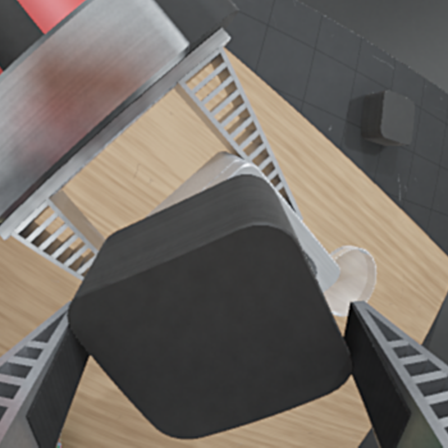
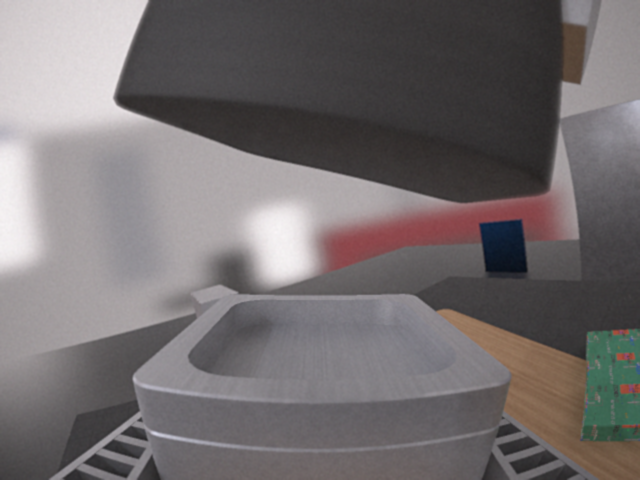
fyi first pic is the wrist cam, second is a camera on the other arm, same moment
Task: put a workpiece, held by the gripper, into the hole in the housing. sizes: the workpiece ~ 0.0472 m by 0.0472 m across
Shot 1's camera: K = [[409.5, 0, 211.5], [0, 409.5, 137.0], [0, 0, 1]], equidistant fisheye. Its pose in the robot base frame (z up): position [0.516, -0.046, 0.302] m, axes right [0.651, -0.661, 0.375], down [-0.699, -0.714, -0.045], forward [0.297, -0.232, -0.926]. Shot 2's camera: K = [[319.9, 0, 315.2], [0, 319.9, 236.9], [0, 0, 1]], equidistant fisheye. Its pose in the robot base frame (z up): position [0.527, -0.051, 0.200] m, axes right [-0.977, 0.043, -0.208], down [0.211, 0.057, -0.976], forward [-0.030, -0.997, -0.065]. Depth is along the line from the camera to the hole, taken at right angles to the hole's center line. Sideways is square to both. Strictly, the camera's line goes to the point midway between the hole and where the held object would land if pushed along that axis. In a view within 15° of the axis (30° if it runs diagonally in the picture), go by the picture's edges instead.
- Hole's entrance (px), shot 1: (237, 281)
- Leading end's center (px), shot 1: (215, 281)
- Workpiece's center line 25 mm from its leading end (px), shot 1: (216, 343)
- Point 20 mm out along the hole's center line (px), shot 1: (256, 308)
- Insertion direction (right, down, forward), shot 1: [-0.23, -0.10, 0.97]
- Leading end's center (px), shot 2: (332, 159)
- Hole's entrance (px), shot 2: (321, 327)
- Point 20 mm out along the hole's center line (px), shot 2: (321, 238)
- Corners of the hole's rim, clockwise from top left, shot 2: (239, 298), (400, 298), (473, 368), (171, 370)
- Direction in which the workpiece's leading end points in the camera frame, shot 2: [-0.23, 0.96, 0.13]
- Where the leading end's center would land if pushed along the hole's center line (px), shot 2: (330, 376)
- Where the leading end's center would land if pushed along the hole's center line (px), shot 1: (191, 239)
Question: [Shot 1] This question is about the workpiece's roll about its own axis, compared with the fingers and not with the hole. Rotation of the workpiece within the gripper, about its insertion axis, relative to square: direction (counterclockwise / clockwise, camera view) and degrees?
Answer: counterclockwise, 27°
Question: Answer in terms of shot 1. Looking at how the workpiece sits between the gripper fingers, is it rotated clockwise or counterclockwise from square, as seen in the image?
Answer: Counterclockwise
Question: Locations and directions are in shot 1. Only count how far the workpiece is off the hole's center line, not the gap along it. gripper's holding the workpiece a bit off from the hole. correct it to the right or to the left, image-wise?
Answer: to the right
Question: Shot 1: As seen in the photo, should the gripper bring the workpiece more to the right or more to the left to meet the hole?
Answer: It should bring it more to the right.
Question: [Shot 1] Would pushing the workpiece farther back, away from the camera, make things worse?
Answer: No
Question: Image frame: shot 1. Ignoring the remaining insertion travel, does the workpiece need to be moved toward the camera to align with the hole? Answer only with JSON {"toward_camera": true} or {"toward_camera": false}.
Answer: {"toward_camera": false}
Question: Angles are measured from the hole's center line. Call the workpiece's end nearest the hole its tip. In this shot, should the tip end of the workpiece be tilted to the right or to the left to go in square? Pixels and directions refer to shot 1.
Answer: It should be tilted to the left.
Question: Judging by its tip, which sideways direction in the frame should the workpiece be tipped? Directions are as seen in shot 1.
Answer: Left
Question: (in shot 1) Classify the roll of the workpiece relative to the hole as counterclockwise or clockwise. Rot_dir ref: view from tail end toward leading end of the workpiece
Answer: Clockwise
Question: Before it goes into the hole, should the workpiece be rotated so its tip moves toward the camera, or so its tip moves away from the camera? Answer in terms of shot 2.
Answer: It should be rotated so its tip moves toward the camera.
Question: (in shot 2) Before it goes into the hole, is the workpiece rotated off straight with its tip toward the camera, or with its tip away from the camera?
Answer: It's rotated with its tip away from the camera.
